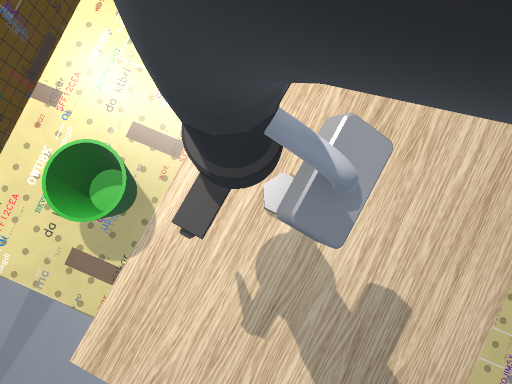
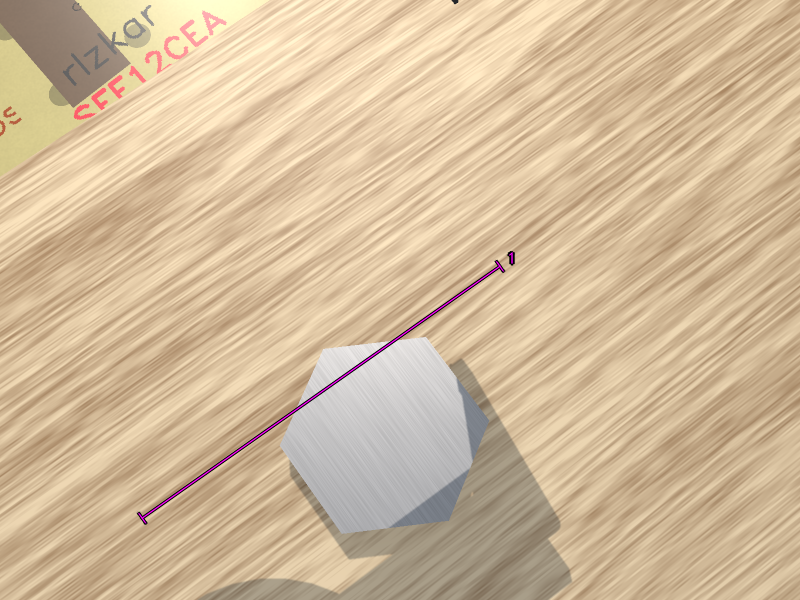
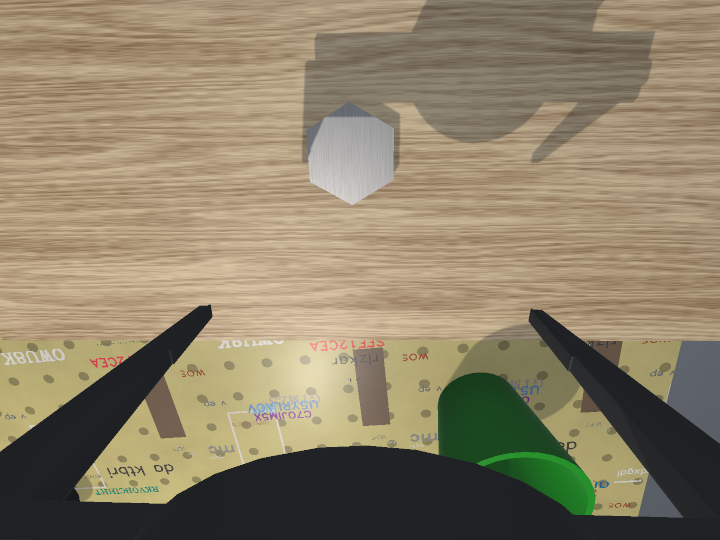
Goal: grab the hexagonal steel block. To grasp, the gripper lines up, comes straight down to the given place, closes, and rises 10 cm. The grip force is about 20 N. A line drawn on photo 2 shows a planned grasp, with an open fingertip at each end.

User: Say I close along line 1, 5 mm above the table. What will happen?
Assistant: It slips out as the fingers close.
